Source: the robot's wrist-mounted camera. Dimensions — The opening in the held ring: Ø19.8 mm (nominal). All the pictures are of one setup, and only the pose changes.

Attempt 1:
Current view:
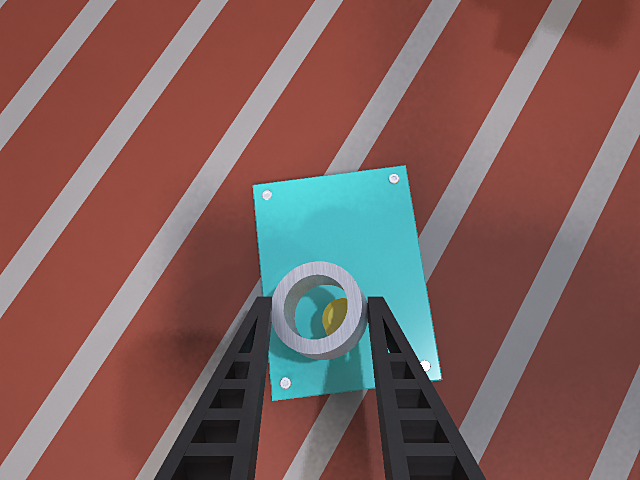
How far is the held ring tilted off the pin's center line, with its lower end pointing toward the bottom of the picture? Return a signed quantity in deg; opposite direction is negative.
6

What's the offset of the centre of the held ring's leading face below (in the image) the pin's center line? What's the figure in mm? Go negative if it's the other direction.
-0.3

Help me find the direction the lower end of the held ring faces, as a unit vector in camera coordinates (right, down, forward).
[0.26, 0.35, 0.90]

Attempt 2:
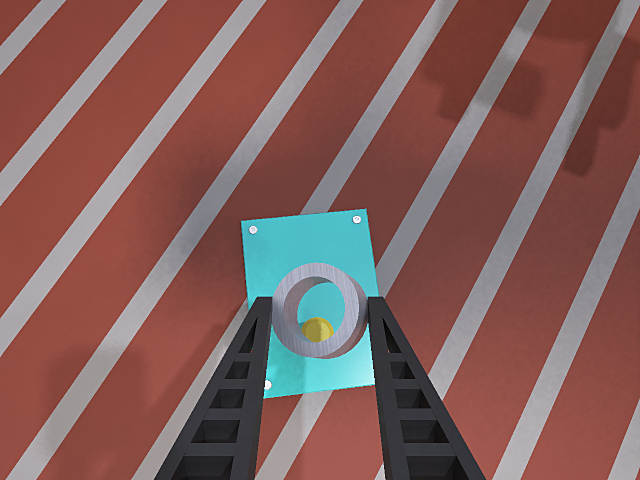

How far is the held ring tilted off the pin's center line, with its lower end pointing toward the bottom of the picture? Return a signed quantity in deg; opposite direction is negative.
-1

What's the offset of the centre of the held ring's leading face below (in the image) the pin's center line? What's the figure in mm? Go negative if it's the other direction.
0.2

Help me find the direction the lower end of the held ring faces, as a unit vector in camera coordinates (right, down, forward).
[0.35, 0.23, 0.91]

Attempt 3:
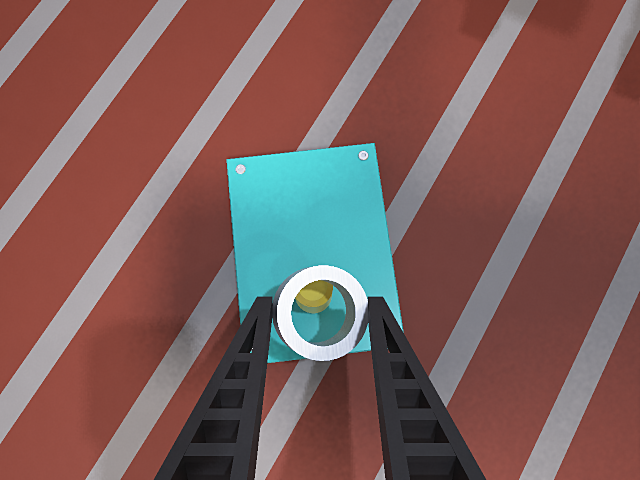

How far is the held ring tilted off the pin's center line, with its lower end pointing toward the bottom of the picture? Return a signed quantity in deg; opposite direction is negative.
-9

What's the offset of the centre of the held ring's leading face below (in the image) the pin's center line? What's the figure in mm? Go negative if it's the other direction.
9.9

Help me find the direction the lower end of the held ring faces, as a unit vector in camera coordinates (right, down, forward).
[-0.22, 0.07, 0.97]

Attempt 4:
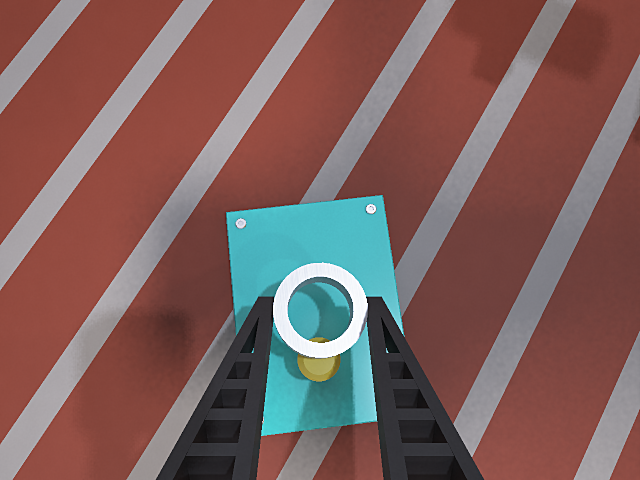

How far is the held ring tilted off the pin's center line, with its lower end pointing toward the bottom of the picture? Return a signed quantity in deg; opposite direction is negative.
0

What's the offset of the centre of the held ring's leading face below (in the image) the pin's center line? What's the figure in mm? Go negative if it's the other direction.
-14.0

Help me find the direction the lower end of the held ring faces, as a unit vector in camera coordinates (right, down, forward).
[-0.05, 0.24, 0.97]

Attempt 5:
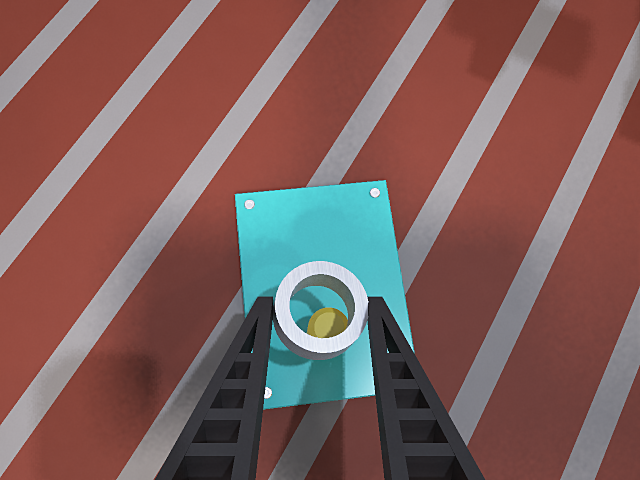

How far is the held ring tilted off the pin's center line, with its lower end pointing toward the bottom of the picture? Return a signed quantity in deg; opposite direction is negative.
6

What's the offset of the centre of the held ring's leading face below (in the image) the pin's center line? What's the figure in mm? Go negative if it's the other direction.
-2.5

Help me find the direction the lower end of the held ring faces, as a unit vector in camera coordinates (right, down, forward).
[-0.14, 0.39, 0.91]

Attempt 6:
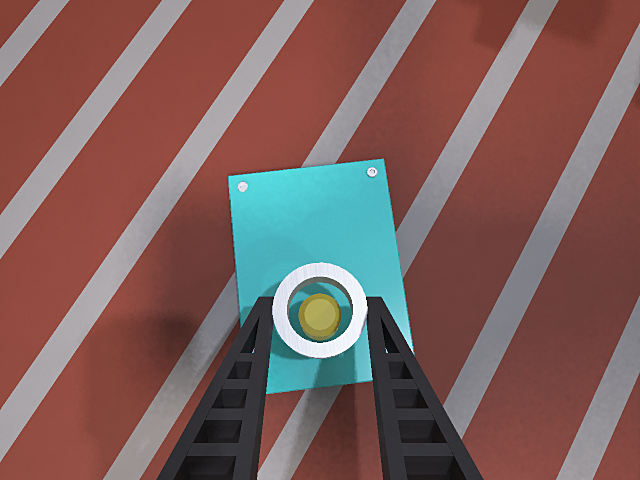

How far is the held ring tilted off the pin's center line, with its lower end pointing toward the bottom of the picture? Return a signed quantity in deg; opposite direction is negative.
0

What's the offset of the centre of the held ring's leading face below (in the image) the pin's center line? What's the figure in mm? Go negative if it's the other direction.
0.0

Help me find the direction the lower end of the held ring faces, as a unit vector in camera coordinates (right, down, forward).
[0.00, 0.24, 0.97]

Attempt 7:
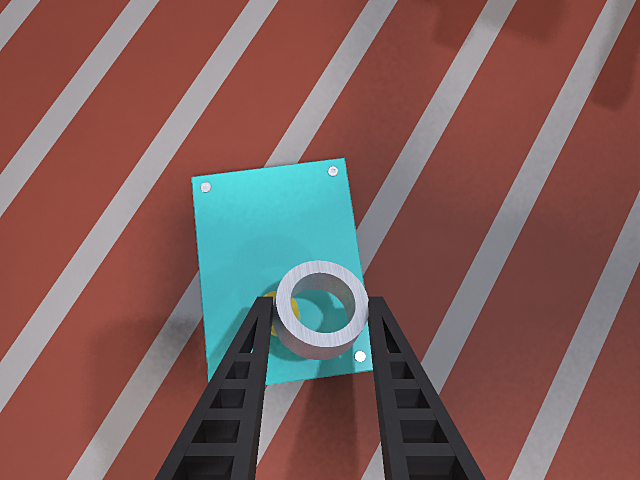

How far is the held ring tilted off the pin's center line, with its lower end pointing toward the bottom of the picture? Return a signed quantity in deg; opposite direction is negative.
18

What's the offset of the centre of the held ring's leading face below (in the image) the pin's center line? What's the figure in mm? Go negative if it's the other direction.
2.8

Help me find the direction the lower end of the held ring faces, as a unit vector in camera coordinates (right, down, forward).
[-0.18, 0.52, 0.84]

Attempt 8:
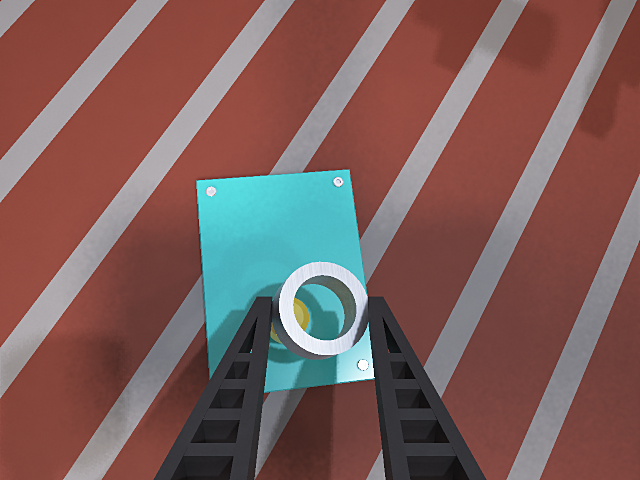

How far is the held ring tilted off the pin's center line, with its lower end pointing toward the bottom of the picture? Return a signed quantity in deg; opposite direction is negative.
3

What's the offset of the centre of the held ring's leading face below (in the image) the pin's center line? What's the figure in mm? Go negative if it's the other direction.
0.3

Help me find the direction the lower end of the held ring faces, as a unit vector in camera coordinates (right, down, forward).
[-0.29, 0.31, 0.90]
